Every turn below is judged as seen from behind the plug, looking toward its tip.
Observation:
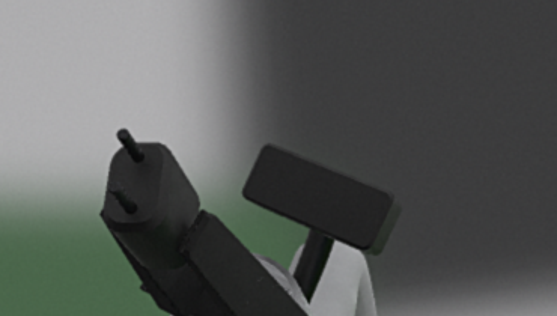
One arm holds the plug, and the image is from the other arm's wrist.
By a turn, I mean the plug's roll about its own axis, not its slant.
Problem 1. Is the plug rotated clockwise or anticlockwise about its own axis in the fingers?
clockwise
